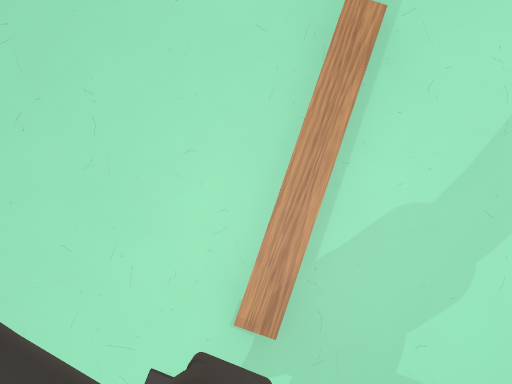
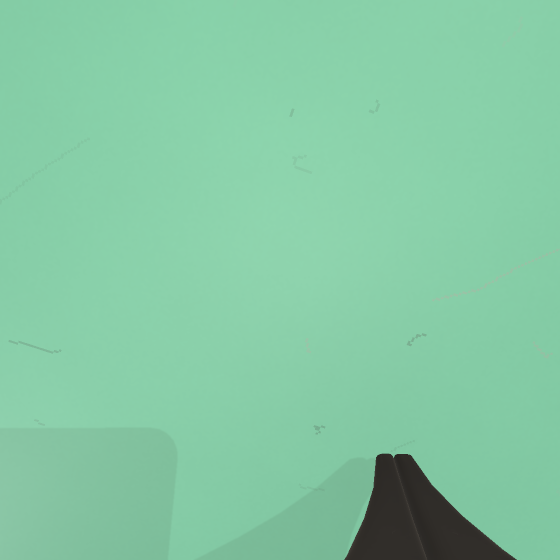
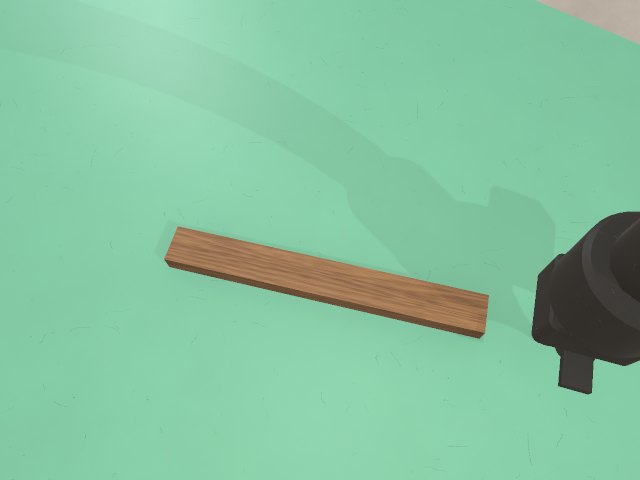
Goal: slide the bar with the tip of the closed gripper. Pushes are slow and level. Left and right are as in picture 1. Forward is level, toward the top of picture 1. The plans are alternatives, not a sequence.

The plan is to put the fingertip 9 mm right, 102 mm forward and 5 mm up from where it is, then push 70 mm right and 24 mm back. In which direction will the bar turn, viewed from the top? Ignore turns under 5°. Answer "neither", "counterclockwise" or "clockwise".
counterclockwise

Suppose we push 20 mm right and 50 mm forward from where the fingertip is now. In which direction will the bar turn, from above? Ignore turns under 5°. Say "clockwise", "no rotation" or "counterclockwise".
no rotation

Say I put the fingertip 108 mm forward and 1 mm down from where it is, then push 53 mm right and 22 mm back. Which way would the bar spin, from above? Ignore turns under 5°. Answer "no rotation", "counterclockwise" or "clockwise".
counterclockwise

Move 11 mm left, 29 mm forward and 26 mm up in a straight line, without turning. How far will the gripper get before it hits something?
All the way

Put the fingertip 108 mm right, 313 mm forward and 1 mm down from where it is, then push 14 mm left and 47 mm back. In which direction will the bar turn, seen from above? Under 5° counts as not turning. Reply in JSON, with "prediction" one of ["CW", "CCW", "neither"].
{"prediction": "neither"}
